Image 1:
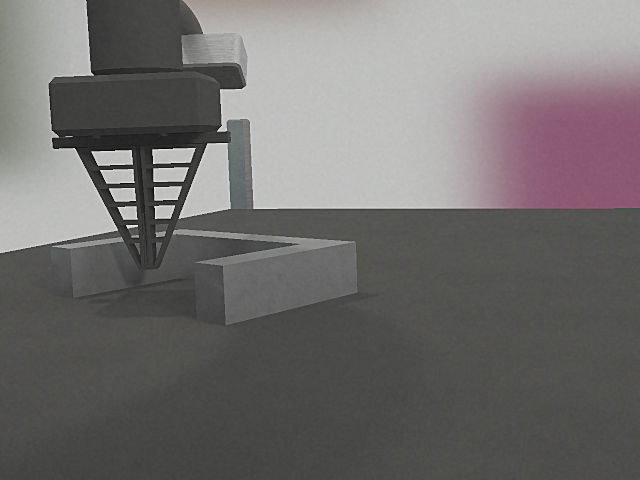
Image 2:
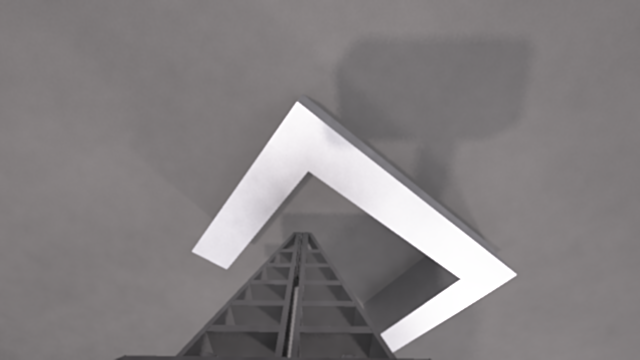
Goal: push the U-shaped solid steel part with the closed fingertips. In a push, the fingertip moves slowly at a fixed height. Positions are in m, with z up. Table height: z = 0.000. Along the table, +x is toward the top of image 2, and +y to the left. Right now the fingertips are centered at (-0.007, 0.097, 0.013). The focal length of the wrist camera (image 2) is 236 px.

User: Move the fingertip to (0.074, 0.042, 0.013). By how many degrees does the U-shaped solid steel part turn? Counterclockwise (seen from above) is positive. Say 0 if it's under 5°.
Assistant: -33
